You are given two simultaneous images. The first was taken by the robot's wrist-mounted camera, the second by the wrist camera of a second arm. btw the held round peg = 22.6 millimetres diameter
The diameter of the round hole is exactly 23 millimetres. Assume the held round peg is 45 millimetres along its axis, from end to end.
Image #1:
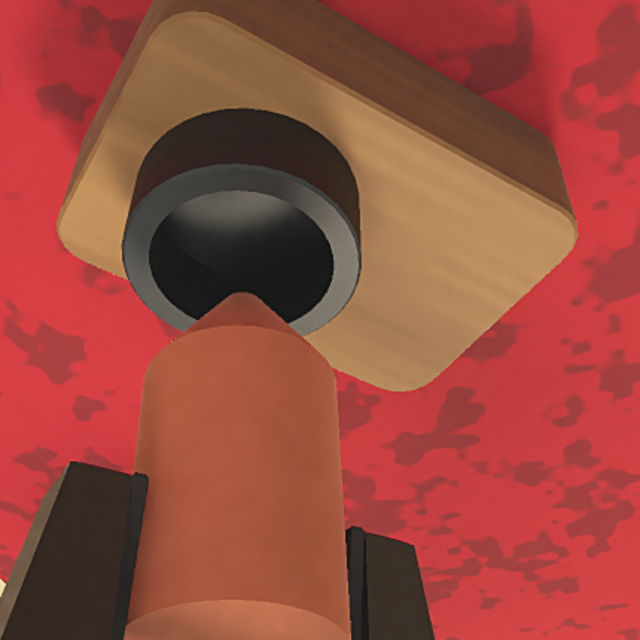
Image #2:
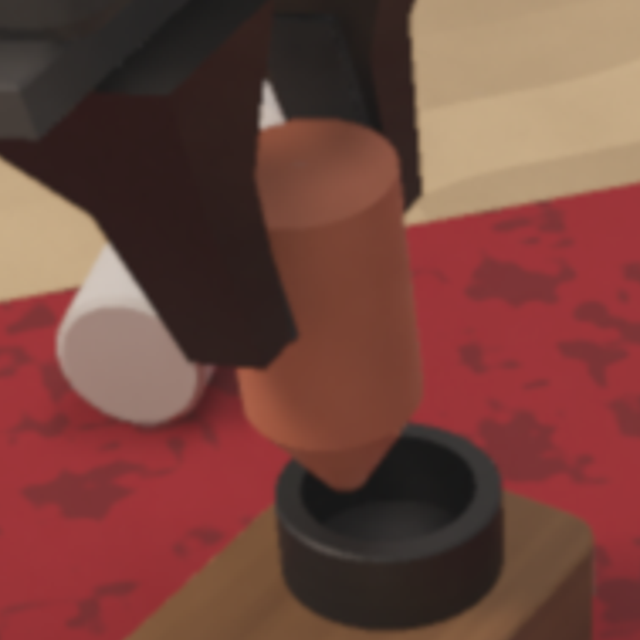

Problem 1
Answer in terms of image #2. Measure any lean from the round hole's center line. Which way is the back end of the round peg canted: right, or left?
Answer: It's canted left.

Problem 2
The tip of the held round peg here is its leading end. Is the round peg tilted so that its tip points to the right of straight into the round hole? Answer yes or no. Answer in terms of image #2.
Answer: yes

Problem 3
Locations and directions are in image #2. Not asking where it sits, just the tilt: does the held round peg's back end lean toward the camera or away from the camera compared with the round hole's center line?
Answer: toward

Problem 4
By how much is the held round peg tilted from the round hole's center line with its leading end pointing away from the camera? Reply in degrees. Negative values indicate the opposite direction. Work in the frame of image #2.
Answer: 2
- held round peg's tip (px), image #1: x=242, y=305
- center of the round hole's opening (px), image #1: x=241, y=266
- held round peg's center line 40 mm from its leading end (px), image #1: x=234, y=599
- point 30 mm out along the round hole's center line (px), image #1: x=222, y=461
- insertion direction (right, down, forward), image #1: [0.03, -0.73, 0.68]
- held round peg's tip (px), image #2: x=346, y=478
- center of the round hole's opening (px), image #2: x=388, y=487
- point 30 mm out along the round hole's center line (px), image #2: x=376, y=287
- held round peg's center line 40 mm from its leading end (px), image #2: x=306, y=212
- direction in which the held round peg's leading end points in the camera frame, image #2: [0.06, 0.67, 0.74]
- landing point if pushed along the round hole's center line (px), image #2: x=347, y=487
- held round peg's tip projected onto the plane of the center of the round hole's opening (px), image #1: x=243, y=297
